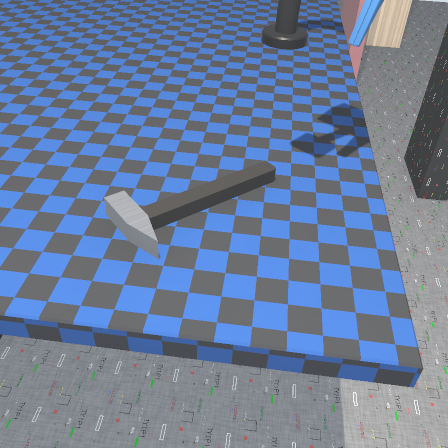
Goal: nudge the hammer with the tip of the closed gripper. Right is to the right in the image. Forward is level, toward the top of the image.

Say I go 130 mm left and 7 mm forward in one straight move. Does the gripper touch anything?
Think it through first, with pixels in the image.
Path of the gripper's tip: (353, 45) to (223, 37)
Height above the table: 151 mm to 151 mm
Nothing is in the way.
Answer: No
